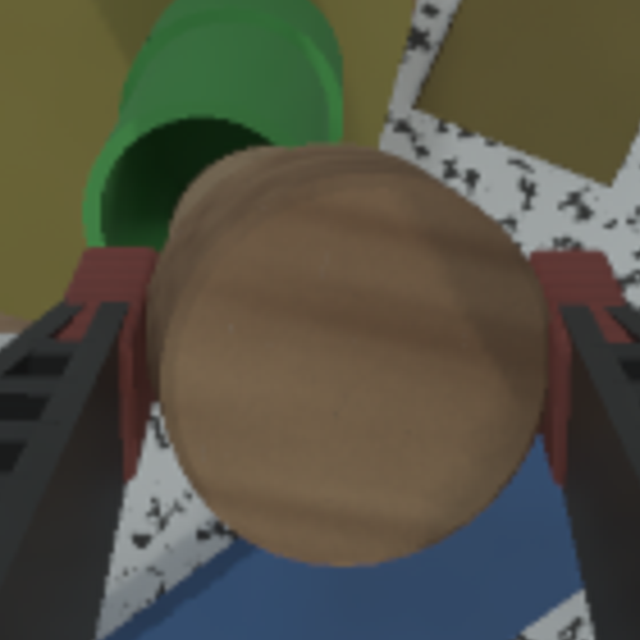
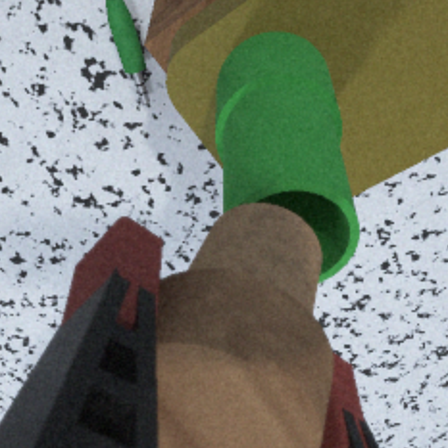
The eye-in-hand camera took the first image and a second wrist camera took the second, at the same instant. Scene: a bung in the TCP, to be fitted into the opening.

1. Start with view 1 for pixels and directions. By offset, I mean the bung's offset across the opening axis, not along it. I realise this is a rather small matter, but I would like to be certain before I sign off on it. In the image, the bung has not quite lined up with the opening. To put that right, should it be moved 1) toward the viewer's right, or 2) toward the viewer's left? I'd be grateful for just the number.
2

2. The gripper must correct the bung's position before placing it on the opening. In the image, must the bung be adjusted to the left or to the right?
To the left

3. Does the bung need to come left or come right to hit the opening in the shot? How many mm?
Left, 7.6 mm

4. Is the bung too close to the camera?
Yes.

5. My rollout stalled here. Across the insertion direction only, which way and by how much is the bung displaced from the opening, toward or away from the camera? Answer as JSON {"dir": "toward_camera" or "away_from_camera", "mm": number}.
{"dir": "toward_camera", "mm": 2.2}

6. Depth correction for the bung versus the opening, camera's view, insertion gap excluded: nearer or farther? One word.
farther

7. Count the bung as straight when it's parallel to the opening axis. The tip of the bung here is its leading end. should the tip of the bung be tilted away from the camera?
no

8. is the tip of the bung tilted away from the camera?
yes

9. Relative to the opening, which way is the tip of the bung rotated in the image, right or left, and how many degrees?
Left, 12 degrees
